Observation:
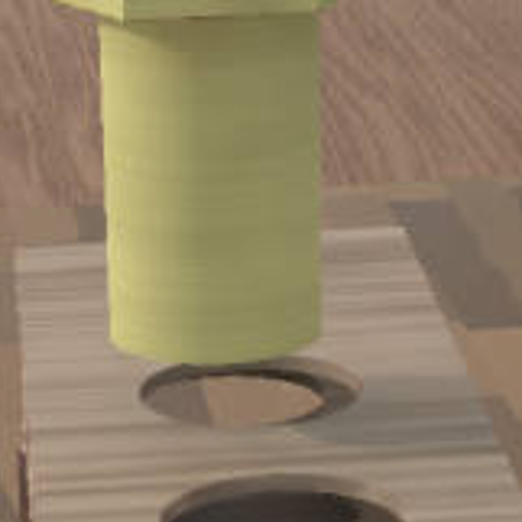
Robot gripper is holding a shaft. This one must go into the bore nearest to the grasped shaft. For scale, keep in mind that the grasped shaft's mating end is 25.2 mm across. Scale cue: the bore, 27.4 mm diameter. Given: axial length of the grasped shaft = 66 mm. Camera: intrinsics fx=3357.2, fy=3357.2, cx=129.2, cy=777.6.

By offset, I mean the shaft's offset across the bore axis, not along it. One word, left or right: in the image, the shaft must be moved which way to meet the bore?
right
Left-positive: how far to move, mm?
-3.9 mm
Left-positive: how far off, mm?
3.9 mm
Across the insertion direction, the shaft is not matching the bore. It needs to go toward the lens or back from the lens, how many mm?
Back from the lens, 7.6 mm.
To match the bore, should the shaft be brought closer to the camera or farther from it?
Farther
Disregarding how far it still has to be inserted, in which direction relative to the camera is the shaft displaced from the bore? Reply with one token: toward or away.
toward
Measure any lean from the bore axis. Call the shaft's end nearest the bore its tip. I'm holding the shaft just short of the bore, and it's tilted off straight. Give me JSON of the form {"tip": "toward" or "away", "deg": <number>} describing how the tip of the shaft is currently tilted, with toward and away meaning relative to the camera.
{"tip": "toward", "deg": 2}
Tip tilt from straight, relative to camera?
2° toward the camera.
